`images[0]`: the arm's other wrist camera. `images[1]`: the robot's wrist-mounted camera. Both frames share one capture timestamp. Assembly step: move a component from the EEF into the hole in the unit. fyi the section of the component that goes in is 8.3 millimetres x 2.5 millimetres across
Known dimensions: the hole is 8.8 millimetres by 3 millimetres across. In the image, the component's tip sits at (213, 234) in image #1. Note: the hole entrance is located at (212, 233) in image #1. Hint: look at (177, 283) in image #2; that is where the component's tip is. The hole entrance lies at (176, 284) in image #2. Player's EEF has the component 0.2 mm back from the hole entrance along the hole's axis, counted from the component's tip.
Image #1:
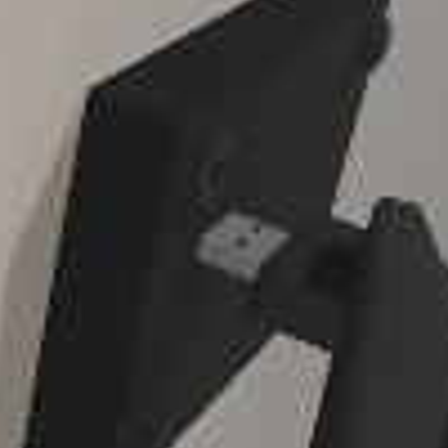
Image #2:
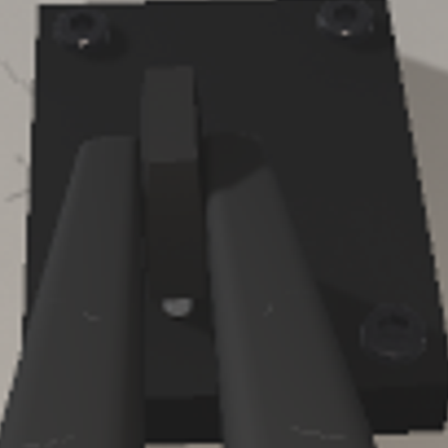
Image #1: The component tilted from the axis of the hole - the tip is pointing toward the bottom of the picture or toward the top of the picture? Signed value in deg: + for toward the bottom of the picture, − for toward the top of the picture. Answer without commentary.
0

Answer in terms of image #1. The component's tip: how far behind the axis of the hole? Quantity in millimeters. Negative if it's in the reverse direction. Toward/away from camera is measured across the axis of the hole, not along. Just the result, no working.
0.0

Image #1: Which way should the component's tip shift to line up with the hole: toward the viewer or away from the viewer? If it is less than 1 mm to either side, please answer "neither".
neither

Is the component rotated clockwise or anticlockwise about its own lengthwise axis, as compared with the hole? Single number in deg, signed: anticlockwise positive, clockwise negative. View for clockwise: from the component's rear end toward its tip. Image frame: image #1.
0
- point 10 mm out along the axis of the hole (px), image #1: (310, 273)
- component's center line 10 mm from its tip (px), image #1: (311, 273)
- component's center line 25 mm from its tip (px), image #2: (170, 113)
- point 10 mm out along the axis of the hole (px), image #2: (174, 222)
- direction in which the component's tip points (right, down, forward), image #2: [0.01, 0.71, 0.71]
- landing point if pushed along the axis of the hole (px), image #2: (177, 284)
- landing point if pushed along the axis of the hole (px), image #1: (212, 233)

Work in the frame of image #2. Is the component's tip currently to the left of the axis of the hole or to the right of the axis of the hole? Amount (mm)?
0.0 mm
